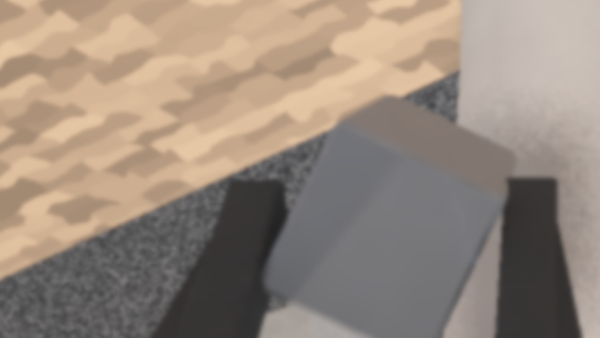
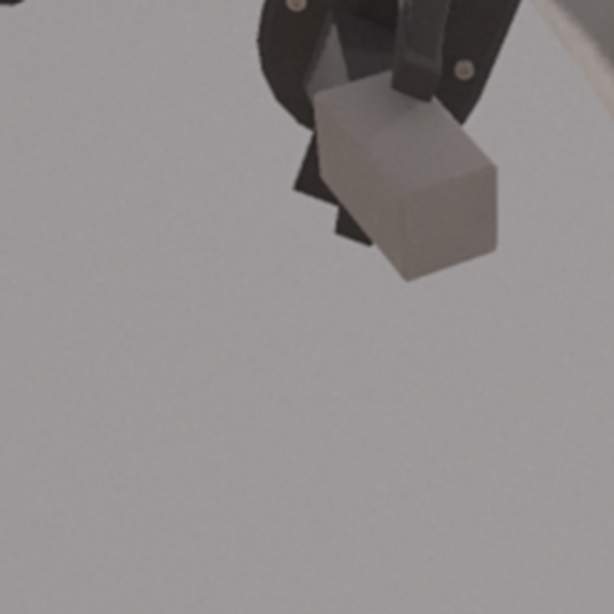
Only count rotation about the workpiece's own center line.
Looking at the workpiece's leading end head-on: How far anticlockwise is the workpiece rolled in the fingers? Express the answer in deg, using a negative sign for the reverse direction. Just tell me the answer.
26
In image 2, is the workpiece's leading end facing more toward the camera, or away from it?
Toward
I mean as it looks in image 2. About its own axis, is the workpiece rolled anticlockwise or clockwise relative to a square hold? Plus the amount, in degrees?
Anticlockwise, 26°
